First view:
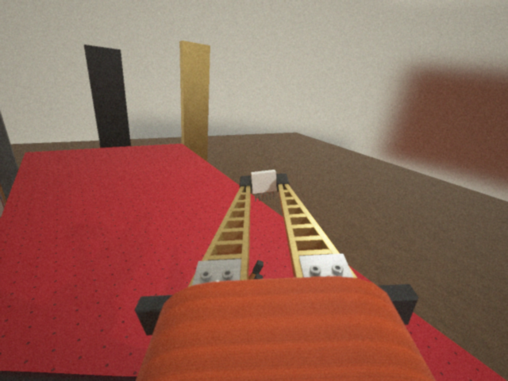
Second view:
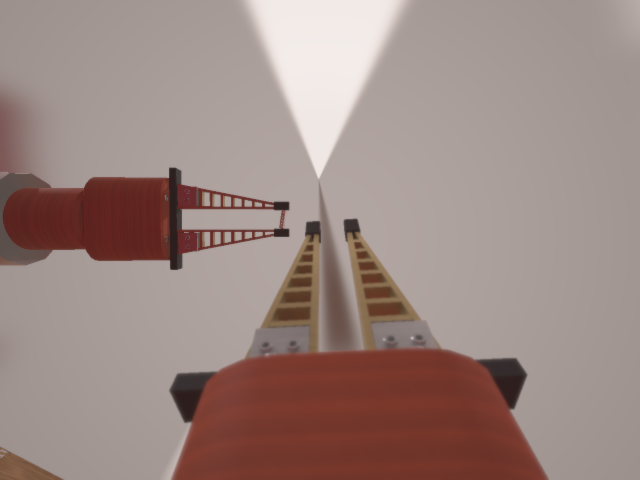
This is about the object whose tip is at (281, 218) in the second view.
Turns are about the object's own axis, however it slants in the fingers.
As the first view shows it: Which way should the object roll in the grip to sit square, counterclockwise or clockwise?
Clockwise

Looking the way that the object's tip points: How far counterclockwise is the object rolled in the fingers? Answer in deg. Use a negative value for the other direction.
9

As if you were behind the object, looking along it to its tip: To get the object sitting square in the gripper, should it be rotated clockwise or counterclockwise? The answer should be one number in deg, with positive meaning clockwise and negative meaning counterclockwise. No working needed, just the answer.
9

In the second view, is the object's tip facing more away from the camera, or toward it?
Toward
